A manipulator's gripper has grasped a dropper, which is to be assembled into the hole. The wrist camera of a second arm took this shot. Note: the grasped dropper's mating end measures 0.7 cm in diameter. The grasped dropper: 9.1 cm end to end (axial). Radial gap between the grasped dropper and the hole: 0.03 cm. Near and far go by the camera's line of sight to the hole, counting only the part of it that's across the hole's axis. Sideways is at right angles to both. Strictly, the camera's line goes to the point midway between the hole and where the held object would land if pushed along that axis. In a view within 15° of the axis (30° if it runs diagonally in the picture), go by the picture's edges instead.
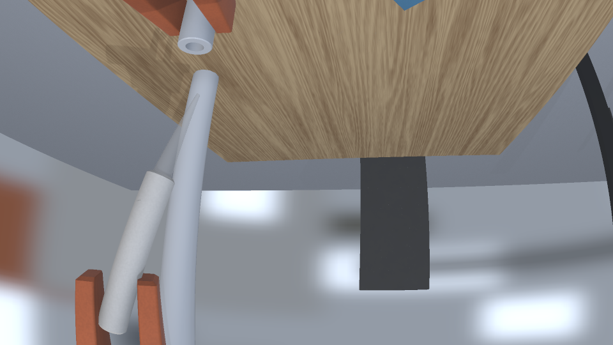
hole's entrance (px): [194, 47]
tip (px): [198, 94]
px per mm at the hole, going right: 2.5
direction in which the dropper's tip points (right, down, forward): [0.28, -0.91, 0.31]
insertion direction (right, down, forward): [0.03, -0.99, 0.12]
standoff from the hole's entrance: 19.5 mm
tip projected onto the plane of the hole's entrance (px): [205, 49]
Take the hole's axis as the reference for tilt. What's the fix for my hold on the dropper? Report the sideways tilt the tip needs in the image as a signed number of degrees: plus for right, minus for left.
-17.9°
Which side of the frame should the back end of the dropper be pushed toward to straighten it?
Right
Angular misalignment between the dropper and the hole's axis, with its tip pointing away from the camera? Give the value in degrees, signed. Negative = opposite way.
+5.2
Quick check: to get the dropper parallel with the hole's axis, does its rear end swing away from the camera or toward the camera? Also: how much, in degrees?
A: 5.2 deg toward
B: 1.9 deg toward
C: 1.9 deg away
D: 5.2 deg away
D
